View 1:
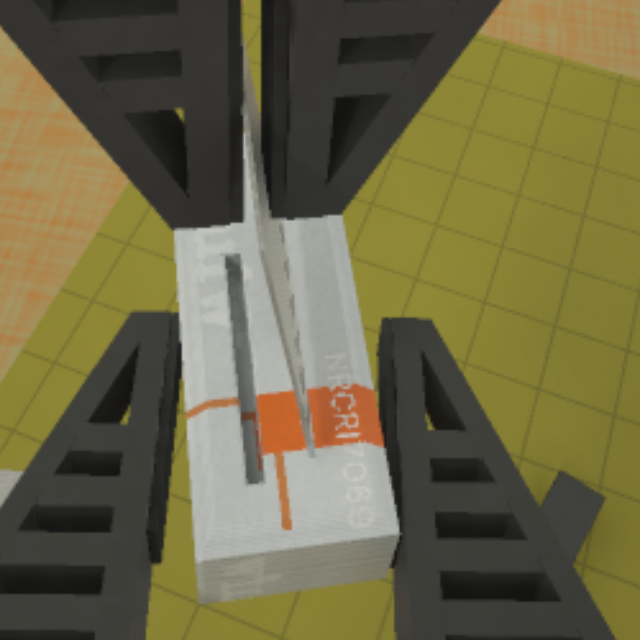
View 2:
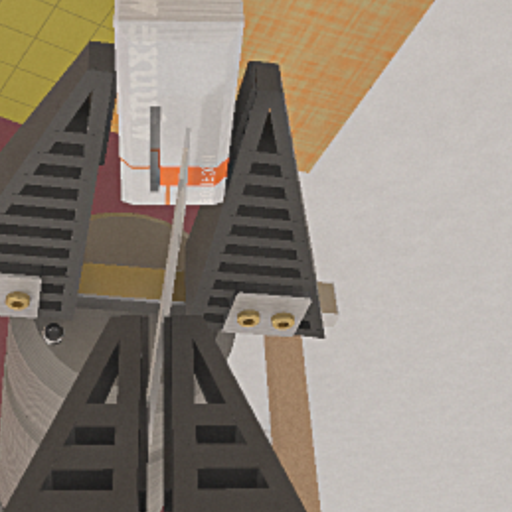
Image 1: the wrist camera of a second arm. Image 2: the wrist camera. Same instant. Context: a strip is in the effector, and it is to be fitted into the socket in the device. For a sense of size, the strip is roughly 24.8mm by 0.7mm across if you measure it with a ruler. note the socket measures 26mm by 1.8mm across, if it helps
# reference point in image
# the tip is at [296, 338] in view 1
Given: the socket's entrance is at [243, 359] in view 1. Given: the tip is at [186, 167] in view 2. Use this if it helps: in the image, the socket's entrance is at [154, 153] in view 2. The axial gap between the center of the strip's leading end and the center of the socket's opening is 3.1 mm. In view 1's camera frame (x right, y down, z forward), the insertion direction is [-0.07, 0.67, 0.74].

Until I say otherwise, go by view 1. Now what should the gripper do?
Tilt the strip's tail end 7 degrees right and 5 degrees away from the camera, pivoting on its tip. Shift the strip 5.4 mm left and 1.0 mm towards the camera. Then guide it straight in.
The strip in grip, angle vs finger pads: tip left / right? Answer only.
right
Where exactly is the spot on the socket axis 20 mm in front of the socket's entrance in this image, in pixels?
[244, 259]
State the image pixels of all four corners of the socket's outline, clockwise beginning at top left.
[224, 253], [240, 252], [265, 481], [247, 483]
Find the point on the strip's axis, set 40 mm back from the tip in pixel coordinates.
[249, 128]
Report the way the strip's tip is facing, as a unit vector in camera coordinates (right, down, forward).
[0.06, 0.61, 0.79]
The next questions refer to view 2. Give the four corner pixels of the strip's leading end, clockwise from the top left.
[186, 128], [190, 129], [186, 201], [182, 200]
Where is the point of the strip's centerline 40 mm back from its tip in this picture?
[152, 396]
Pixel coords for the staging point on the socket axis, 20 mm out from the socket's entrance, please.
[153, 253]
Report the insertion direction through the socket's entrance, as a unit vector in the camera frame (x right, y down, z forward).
[-0.02, -0.76, 0.65]
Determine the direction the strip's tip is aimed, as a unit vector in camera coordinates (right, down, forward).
[0.12, -0.79, 0.61]
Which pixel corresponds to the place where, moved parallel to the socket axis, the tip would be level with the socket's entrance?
[186, 153]
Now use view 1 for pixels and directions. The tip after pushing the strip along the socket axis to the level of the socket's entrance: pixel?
[295, 351]
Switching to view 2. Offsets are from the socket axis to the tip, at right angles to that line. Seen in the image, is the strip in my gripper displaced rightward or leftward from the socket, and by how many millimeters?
Rightward, 5.5 mm
